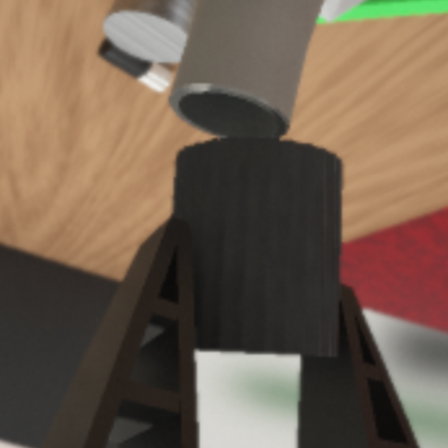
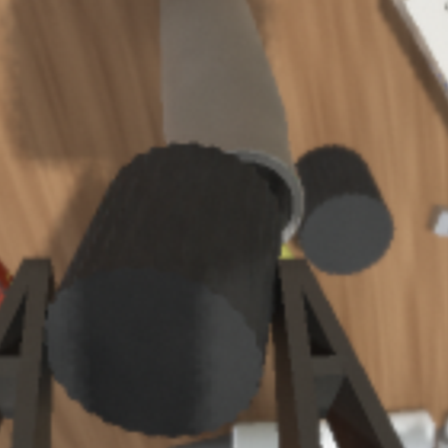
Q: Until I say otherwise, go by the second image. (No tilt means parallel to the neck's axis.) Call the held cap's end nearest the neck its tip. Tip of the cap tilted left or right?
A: Right

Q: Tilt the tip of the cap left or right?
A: Left

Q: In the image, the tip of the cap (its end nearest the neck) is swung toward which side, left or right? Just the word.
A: right

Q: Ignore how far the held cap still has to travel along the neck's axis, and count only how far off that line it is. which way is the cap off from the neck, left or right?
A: left

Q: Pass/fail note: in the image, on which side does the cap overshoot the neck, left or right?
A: Left

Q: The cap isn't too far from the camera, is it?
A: No, it isn't.

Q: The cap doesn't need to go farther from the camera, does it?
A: Yes, it does.
